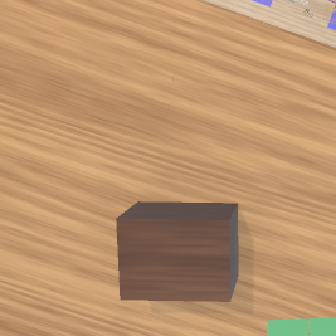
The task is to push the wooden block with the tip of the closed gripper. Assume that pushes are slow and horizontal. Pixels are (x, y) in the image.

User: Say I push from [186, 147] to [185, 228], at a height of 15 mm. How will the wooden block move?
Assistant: It slides along with almost no turn.
